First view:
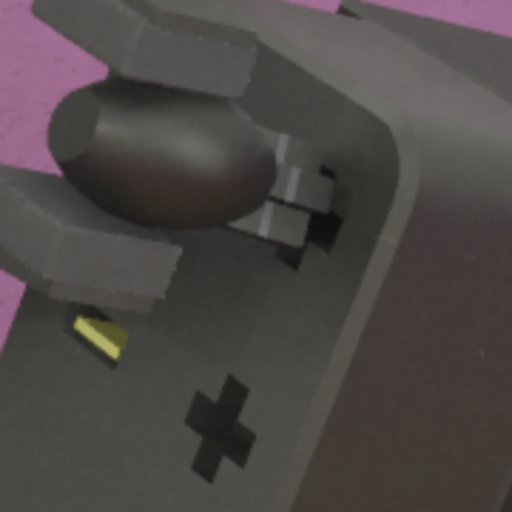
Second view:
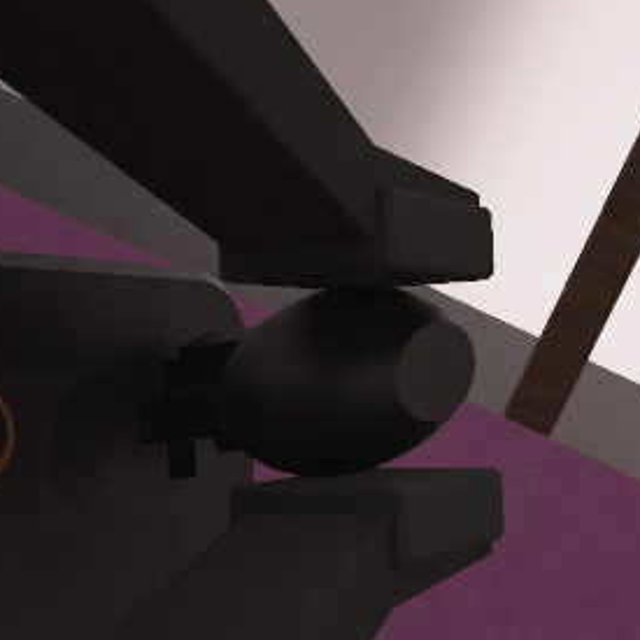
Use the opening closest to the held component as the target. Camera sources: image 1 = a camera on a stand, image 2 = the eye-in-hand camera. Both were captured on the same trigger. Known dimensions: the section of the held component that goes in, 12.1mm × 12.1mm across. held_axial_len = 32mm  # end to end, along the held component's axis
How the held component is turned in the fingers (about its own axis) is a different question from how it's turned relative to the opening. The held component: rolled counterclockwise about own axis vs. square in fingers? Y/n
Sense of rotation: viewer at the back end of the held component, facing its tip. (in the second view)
Yes

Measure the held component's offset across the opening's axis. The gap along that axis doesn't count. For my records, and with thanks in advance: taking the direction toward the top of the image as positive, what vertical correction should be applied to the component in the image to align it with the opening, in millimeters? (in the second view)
-2.6 mm

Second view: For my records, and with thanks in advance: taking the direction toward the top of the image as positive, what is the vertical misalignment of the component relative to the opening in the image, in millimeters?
+2.6 mm

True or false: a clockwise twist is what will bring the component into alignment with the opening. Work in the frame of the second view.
True

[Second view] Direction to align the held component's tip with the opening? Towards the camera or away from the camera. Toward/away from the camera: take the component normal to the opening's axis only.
Towards

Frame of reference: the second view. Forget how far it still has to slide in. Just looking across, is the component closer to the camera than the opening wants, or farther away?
farther away

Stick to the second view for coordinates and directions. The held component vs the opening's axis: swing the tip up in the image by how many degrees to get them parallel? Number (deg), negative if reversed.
2

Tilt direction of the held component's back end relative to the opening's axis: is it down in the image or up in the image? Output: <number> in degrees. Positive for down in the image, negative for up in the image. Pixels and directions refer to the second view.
-2

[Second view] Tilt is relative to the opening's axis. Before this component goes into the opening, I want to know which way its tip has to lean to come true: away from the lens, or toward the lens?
Toward the lens

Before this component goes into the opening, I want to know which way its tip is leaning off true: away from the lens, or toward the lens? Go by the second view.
Away from the lens
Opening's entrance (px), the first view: (305, 215)
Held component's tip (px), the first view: (305, 198)
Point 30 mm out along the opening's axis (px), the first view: (108, 178)
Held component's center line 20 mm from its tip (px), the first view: (160, 152)
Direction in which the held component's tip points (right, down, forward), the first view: [0.83, 0.26, 0.49]
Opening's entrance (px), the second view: (179, 418)
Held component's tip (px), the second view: (209, 393)
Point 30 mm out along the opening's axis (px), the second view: (428, 412)
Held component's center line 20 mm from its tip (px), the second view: (344, 380)
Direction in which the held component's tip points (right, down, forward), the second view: [-0.76, 0.04, 0.65]
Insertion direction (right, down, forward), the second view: [-0.88, 0.01, 0.47]
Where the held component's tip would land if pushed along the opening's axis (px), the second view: (188, 394)
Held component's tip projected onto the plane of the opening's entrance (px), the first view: (321, 201)

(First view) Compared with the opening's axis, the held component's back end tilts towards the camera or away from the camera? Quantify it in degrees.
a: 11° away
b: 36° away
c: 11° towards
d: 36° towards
a

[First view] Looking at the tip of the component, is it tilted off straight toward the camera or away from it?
Toward
